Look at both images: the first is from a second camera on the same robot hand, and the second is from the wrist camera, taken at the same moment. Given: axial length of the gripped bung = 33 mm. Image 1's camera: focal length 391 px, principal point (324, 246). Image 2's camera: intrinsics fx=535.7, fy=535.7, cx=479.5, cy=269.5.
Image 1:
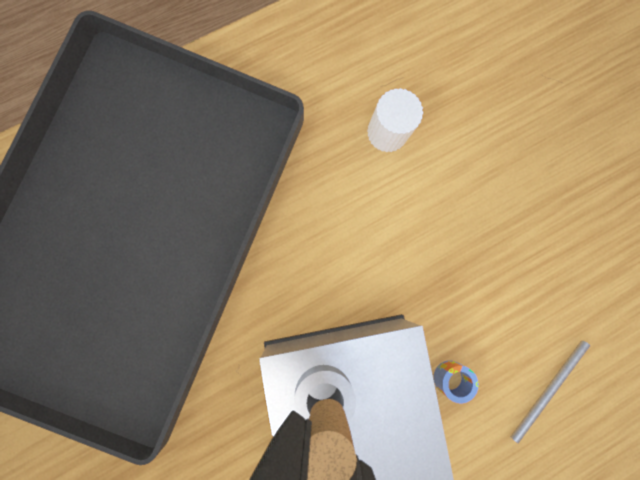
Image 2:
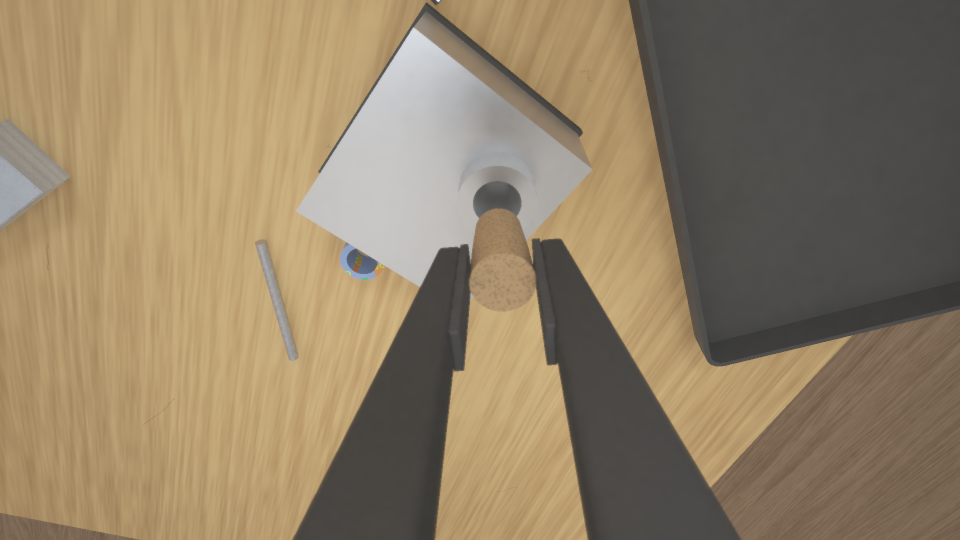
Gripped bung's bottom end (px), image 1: (327, 417)

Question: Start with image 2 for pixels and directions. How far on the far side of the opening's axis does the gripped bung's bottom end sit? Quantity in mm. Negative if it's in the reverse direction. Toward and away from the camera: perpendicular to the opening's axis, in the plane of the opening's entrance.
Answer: 0
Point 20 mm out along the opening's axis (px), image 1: (328, 418)
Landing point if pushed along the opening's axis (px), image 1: (324, 402)

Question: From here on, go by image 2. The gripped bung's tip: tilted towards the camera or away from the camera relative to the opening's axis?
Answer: Away
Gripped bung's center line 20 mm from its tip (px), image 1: (327, 440)
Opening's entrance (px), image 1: (325, 402)
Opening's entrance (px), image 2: (497, 203)
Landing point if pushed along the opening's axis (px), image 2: (497, 203)
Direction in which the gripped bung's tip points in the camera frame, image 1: [0.01, 0.05, 1.00]
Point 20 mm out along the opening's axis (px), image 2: (497, 231)
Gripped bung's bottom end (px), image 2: (498, 229)

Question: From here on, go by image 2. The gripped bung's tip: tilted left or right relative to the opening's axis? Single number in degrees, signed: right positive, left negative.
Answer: -1.3
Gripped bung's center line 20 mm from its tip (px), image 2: (500, 259)

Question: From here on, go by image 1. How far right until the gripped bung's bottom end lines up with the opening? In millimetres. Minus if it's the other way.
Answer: 0
